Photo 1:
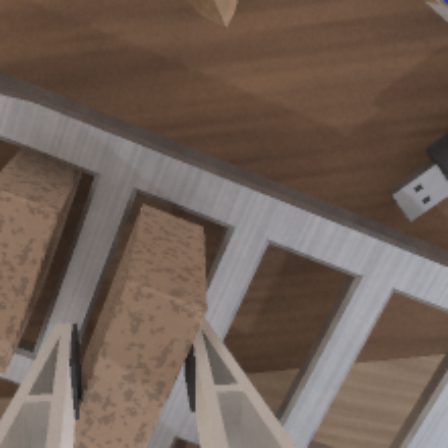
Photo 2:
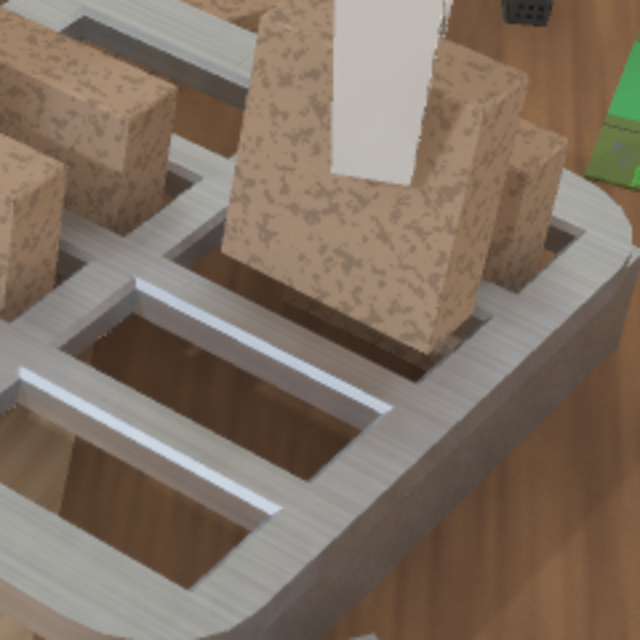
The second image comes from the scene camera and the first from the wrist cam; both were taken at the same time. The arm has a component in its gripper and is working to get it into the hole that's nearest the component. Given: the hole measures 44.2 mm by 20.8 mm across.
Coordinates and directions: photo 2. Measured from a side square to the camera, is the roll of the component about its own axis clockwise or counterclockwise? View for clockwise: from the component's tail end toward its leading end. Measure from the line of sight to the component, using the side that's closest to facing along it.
Clockwise
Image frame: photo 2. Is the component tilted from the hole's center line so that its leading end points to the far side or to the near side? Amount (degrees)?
0°
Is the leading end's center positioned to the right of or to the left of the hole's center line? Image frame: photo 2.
Right
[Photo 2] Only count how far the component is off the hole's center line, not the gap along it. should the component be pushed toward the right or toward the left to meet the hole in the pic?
toward the left
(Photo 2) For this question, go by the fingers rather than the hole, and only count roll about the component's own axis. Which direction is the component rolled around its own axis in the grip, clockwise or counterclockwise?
Clockwise
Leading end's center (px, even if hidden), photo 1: [142, 291]
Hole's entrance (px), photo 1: [146, 301]
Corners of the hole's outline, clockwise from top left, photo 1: [136, 193], [228, 229], [155, 397], [70, 368]
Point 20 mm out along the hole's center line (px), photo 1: [141, 341]
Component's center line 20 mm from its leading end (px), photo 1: [137, 329]
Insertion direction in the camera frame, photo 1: [0.01, -0.44, 0.90]
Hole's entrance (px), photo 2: [325, 285]
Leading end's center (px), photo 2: [344, 284]
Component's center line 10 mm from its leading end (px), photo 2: [355, 233]
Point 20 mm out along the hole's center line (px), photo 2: [345, 181]
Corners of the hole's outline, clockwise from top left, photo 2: [170, 256], [243, 200], [484, 315], [415, 378]
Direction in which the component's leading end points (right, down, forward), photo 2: [-0.02, 0.80, 0.60]
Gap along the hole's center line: 0.5 mm
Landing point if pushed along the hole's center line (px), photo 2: [344, 286]
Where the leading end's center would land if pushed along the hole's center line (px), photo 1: [142, 290]
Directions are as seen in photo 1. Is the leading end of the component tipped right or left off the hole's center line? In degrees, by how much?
0°
